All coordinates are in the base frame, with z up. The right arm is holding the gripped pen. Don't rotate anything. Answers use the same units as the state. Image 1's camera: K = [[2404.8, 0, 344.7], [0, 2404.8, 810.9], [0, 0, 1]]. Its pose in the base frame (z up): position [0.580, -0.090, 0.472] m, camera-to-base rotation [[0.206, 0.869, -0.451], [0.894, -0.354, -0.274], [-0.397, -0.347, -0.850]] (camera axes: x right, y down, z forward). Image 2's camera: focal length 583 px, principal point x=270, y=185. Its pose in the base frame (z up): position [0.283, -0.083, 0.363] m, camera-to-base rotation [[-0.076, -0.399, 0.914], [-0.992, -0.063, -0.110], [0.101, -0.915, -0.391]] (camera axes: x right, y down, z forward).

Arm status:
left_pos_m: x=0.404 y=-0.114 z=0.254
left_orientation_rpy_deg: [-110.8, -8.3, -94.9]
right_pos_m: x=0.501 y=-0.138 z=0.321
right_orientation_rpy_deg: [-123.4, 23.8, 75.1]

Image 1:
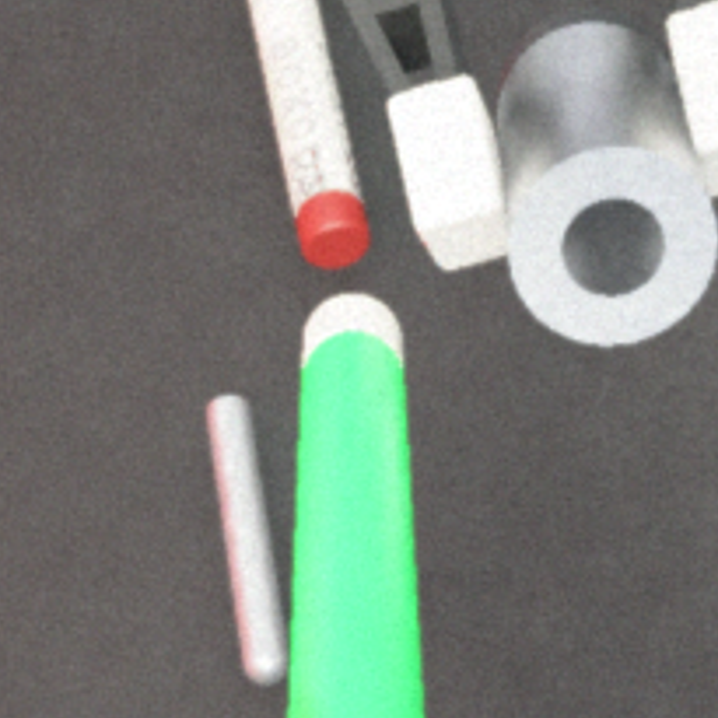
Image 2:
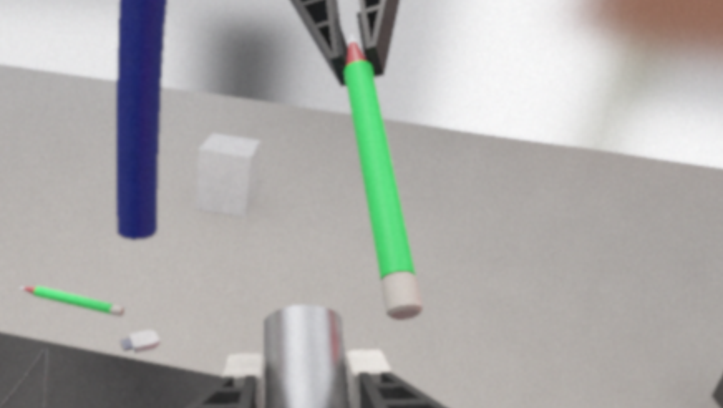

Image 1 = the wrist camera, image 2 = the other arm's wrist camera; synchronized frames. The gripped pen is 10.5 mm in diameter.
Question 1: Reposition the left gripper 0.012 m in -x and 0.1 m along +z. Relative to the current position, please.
x=-0.012 y=0.000 z=0.100
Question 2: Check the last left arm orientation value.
[-110.8, -8.3, -94.9]
